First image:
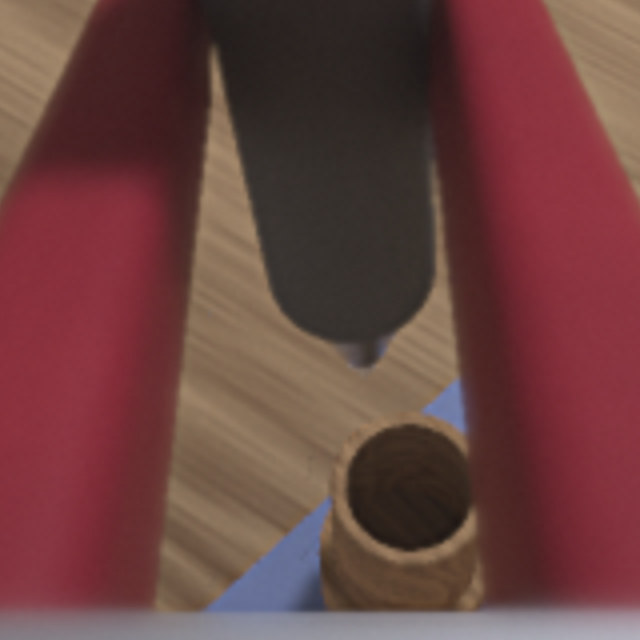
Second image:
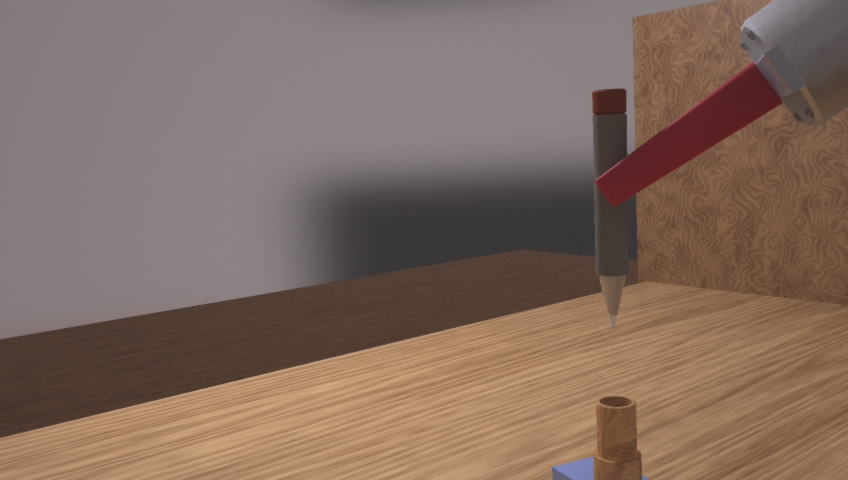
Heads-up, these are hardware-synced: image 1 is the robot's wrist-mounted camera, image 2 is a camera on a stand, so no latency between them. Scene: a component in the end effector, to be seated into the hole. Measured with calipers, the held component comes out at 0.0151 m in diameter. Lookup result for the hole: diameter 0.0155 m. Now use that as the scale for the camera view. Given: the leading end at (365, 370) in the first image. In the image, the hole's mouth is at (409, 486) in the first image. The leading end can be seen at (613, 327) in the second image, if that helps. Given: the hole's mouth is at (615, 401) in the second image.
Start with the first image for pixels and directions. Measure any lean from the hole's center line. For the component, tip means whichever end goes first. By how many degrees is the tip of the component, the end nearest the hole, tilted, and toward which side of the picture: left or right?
2° to the right
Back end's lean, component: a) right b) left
b
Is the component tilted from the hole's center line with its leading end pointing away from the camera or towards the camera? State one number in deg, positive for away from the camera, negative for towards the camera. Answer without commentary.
1
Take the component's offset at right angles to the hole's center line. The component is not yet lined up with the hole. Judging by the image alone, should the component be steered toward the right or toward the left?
Toward the right
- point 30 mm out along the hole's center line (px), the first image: (415, 397)
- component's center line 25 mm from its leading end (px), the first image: (352, 270)
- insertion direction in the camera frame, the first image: [0.02, 0.51, 0.86]
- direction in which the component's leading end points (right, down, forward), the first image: [0.07, 0.50, 0.87]
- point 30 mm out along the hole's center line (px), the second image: (614, 341)
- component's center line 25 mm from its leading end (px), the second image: (612, 276)
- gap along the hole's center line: 37.9 mm
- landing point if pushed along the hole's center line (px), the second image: (615, 405)
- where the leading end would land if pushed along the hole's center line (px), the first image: (365, 487)
